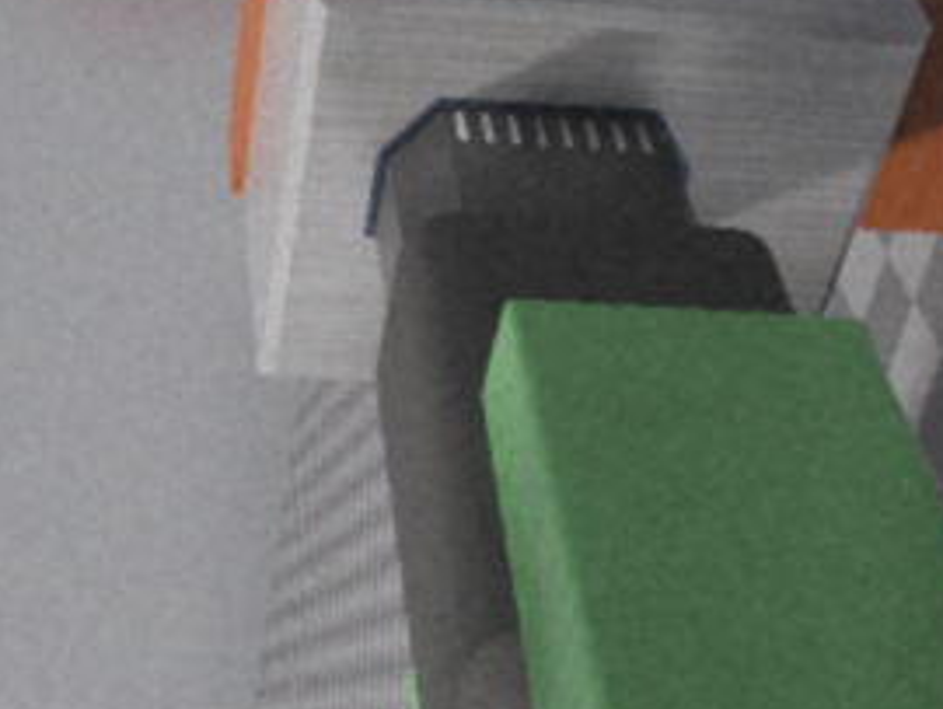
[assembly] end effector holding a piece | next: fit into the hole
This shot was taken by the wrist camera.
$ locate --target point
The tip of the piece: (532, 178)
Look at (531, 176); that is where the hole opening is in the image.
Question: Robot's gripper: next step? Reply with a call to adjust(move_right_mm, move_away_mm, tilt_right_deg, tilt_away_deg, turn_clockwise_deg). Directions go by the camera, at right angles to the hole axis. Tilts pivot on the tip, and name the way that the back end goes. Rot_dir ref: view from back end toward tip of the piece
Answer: adjust(0.0, 0.0, 0, 0, 0)
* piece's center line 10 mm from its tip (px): (553, 262)
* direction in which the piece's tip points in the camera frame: [0.00, -0.68, 0.74]
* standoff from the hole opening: 0 mm
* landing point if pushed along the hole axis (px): (531, 176)
